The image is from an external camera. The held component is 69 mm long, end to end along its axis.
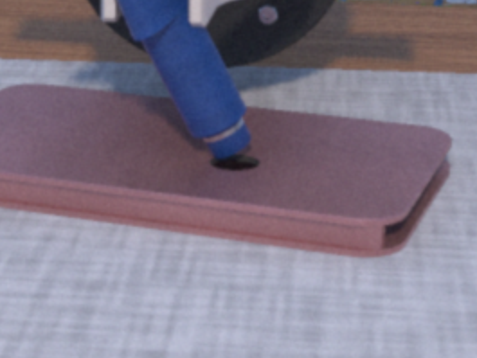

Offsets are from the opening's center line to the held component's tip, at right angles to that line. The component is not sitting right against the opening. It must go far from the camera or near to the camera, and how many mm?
Near to the camera, by 4.2 mm.
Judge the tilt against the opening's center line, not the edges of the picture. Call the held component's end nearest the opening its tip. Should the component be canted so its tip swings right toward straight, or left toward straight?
Left
